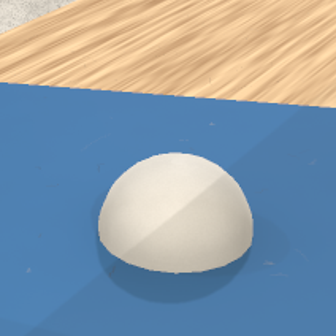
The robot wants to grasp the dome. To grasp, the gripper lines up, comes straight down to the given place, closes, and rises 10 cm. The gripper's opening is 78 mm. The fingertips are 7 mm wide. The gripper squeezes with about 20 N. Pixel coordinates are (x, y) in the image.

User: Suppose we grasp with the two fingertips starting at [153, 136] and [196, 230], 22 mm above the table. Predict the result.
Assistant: It slips out of the fingers as they lift.
